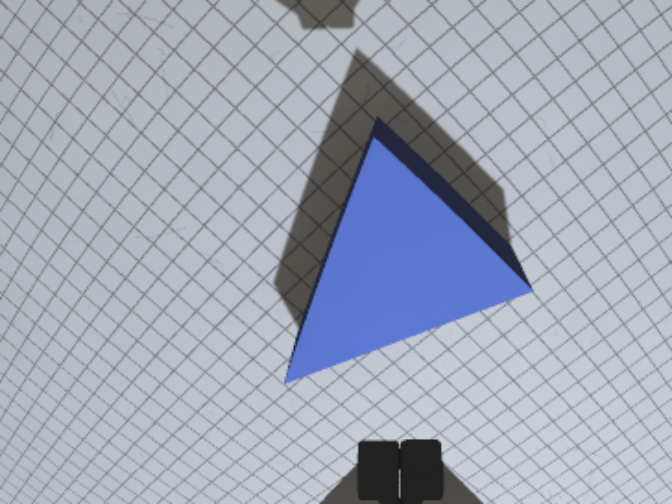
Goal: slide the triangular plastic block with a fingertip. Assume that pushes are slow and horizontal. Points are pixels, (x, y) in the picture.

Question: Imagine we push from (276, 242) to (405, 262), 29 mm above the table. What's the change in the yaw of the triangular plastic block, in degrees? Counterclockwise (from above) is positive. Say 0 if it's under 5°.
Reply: 0
